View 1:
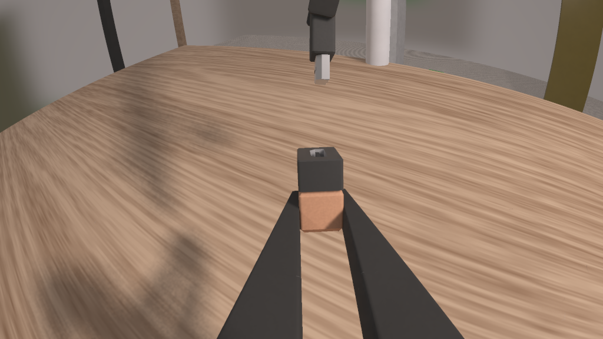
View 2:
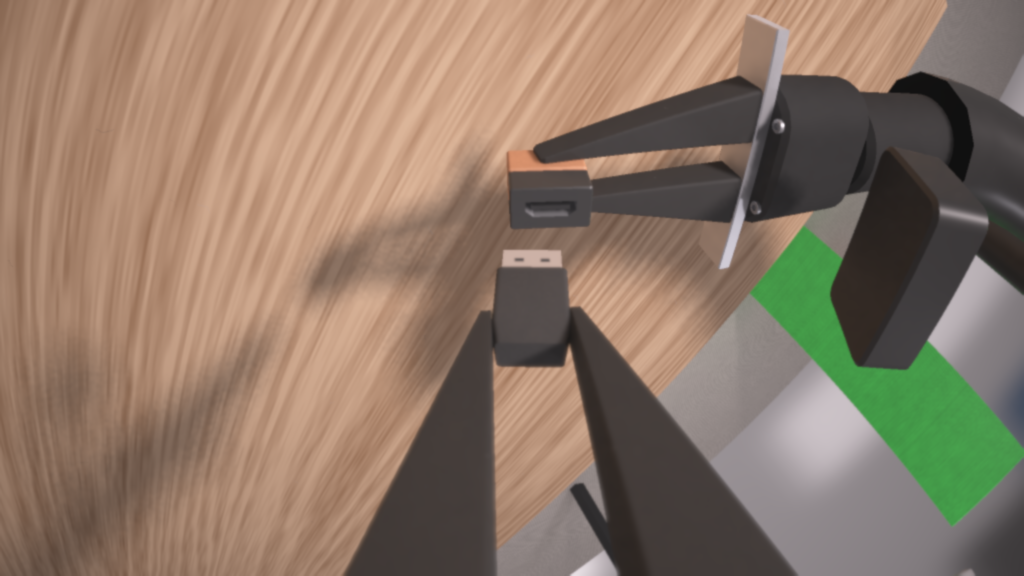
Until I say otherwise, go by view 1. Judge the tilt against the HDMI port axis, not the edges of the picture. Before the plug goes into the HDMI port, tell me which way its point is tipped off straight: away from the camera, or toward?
Toward
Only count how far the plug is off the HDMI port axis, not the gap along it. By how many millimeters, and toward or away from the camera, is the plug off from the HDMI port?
7 mm away from the camera.
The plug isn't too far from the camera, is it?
Yes, it is.
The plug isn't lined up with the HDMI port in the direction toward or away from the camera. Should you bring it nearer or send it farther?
Nearer
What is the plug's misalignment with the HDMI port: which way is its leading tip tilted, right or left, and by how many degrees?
Left, 2.9 degrees
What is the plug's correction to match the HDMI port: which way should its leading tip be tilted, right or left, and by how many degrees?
Right, 2.9 degrees
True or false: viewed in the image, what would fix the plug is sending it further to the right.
False
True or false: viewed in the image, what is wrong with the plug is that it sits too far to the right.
True
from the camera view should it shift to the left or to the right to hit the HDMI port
to the left
